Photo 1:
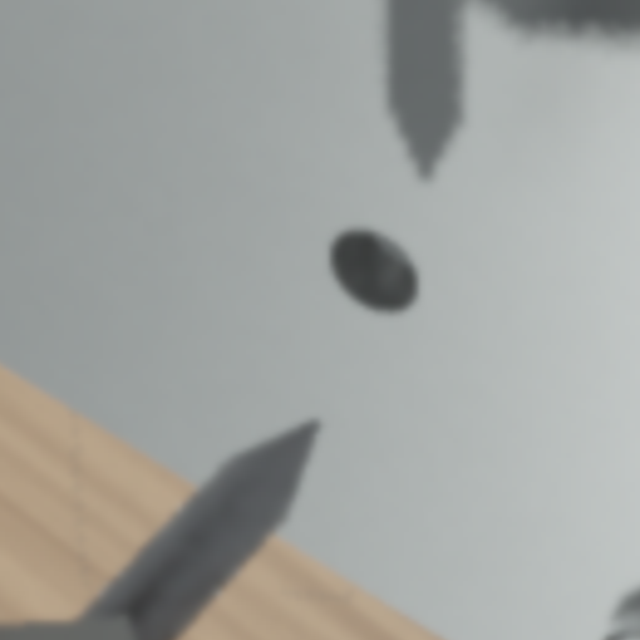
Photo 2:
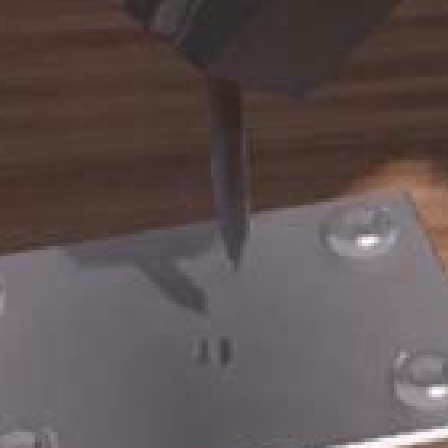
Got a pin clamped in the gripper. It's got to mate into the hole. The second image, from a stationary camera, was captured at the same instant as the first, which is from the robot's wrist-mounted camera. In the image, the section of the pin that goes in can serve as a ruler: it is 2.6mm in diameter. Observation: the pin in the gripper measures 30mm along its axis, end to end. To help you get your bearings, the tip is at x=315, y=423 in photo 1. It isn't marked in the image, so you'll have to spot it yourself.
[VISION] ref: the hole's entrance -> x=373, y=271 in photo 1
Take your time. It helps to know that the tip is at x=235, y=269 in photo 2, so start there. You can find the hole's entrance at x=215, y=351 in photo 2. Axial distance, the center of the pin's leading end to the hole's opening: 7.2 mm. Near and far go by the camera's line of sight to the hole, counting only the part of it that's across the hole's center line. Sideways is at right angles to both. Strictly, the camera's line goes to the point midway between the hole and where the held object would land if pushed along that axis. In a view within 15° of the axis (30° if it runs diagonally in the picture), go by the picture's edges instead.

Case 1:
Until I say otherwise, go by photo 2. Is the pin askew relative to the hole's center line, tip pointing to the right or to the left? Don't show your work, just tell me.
Right

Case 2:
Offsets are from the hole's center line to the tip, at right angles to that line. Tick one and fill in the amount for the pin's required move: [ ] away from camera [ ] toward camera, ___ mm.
Toward camera, 0.9 mm

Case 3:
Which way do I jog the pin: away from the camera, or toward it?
toward

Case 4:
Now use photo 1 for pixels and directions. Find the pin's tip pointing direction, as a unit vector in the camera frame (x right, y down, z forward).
[0.50, -0.58, 0.65]

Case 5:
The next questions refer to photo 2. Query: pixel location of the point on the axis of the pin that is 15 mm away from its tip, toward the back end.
x=225, y=102

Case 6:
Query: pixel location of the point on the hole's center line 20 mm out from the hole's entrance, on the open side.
x=213, y=142

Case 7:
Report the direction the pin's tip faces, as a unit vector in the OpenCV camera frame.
[0.01, 0.85, 0.53]

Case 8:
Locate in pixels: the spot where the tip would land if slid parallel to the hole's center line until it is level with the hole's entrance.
x=236, y=343

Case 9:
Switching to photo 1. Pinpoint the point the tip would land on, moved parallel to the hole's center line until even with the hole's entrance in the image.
x=425, y=289
